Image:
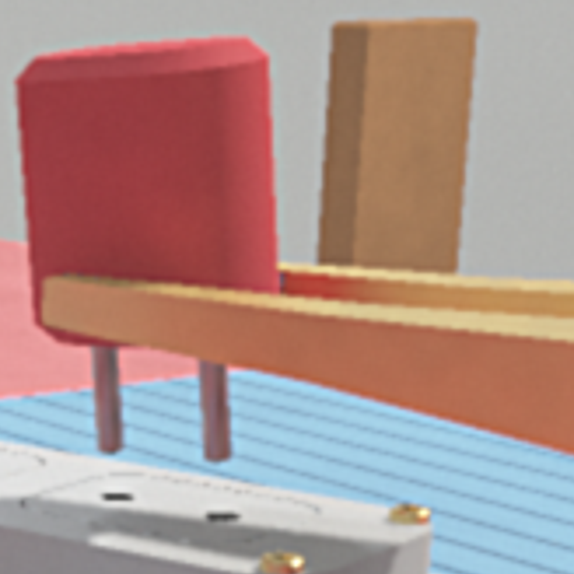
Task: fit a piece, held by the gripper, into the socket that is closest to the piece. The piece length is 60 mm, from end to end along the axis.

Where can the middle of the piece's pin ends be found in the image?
(163, 456)
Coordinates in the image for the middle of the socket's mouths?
(169, 506)
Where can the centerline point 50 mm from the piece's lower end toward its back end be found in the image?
(142, 121)
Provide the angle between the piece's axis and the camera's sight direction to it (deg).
77 degrees
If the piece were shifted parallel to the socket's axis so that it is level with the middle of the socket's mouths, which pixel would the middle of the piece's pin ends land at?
(161, 510)
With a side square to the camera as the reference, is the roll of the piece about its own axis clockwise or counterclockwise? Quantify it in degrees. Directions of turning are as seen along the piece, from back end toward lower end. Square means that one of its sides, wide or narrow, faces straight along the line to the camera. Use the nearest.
clockwise, 34 degrees
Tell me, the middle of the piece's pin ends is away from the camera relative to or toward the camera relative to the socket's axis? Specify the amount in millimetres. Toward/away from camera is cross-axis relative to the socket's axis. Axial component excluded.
Can't tell exactly from this view: somewhere between 8.0 mm toward and 2.0 mm away. A closer look or another angle would help.
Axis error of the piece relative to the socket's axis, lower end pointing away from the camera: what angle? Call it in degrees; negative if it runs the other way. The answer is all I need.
1
